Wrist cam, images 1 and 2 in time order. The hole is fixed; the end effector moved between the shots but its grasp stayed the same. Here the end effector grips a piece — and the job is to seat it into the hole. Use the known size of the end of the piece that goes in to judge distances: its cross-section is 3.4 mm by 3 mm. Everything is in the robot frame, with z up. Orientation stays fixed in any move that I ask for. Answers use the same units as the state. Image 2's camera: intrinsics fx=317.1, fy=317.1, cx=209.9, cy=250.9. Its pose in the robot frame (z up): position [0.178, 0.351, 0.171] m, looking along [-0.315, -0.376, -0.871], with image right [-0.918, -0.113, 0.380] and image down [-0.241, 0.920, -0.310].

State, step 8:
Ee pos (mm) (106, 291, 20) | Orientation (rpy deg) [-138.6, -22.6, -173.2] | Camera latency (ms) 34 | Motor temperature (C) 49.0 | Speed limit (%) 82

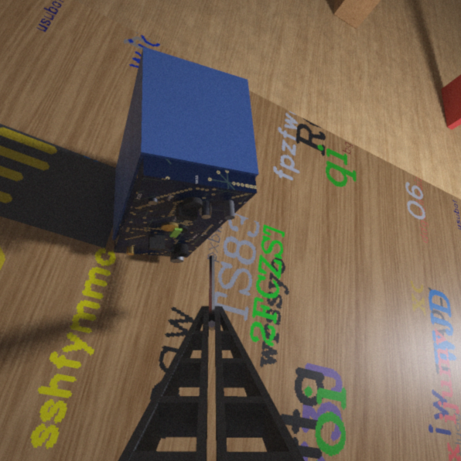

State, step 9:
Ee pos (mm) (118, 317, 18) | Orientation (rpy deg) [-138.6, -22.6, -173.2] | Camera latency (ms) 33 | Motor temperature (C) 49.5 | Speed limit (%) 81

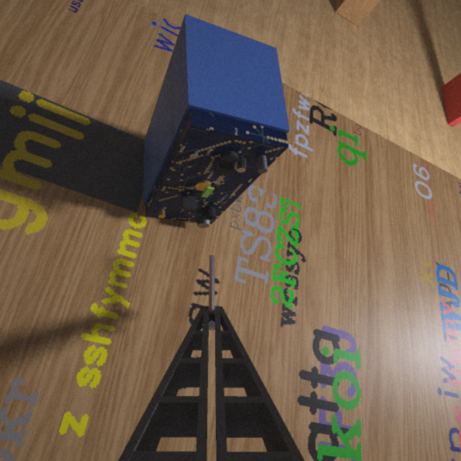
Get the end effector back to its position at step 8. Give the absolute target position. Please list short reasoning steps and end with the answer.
Now at (118, 317, 18)
Move by (-12, -26, 2)
x: 118 - 12 = 106
y: 317 - 26 = 291
z: 18 + 2 = 20
So: (106, 291, 20)
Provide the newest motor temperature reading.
49.5 C
